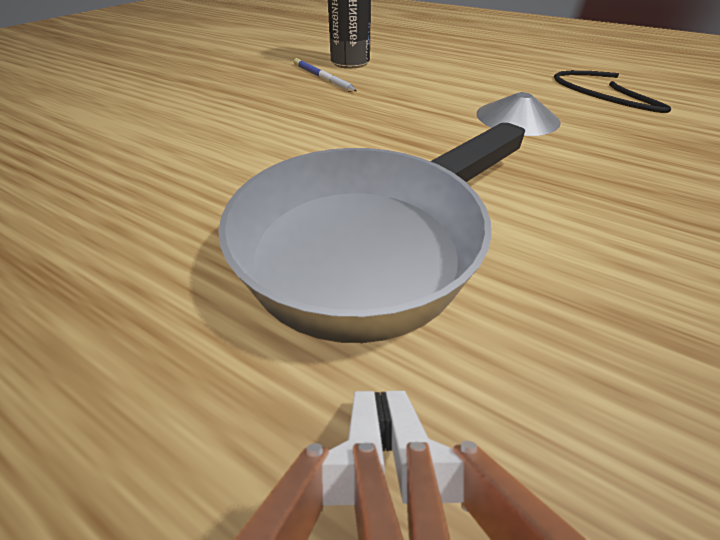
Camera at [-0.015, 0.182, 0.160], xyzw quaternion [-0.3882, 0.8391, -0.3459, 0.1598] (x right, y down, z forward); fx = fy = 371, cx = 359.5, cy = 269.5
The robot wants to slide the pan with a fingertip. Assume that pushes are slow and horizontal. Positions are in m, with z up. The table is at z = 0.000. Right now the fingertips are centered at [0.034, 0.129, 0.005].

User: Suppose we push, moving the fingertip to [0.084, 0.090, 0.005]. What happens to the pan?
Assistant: It slides along with almost no turn.
